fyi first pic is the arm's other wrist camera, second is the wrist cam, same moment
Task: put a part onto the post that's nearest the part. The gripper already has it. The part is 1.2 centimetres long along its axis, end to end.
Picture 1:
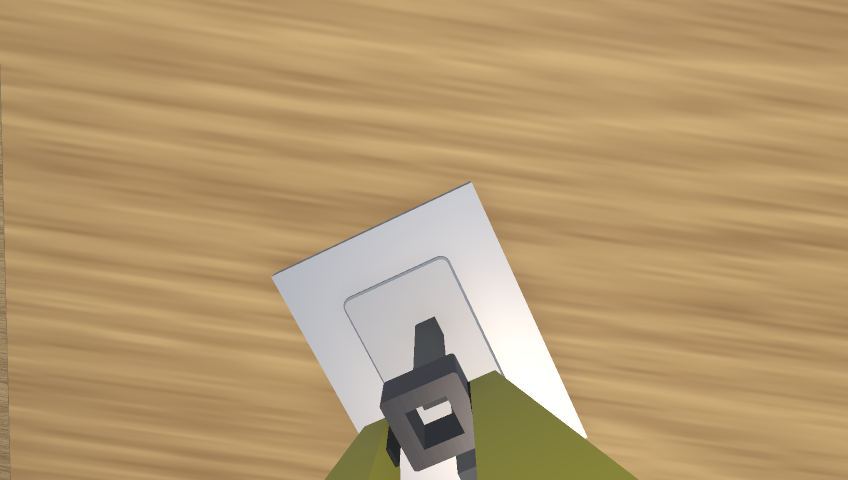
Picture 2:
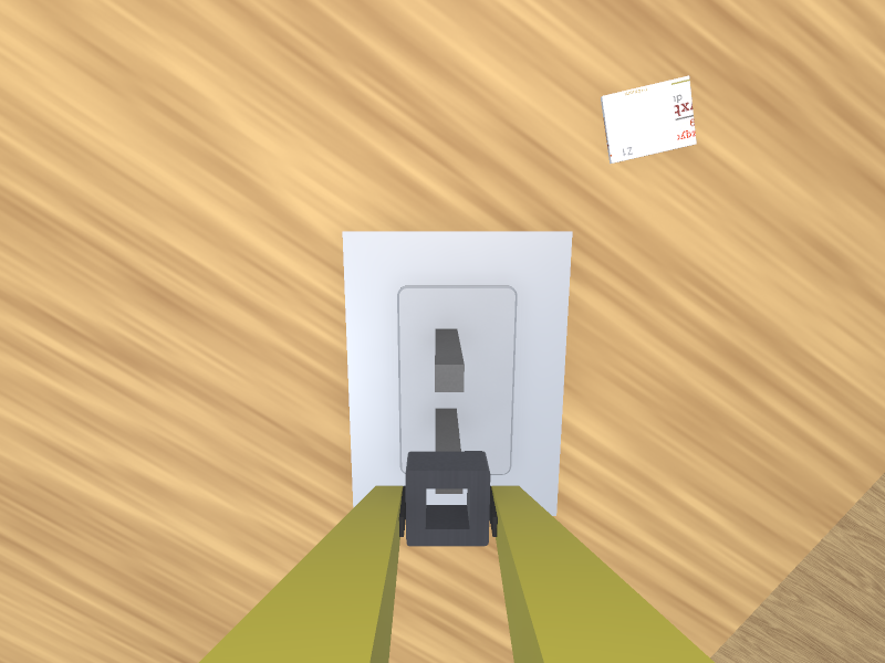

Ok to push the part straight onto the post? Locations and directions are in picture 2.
Yes. It's lined up and straight, so push it straight on.
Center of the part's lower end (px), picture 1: (434, 400)
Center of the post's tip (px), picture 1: (431, 393)
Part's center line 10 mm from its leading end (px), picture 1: (434, 419)
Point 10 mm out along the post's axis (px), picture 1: (431, 411)
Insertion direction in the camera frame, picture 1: [0.00, -0.21, 0.98]
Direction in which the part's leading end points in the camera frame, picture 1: [0.00, -0.21, 0.98]
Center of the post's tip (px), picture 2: (449, 481)
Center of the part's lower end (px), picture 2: (446, 486)
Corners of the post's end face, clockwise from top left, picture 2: (435, 468), (463, 468), (462, 493), (435, 493)
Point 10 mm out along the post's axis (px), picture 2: (449, 498)
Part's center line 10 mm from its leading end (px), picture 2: (447, 505)
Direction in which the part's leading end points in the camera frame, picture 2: [-0.01, -0.21, 0.98]
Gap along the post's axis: 3.7 mm
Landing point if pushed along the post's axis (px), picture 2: (446, 480)
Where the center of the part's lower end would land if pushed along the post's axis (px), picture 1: (434, 393)

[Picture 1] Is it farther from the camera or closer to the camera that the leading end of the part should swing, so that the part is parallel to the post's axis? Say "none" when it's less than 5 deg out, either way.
none
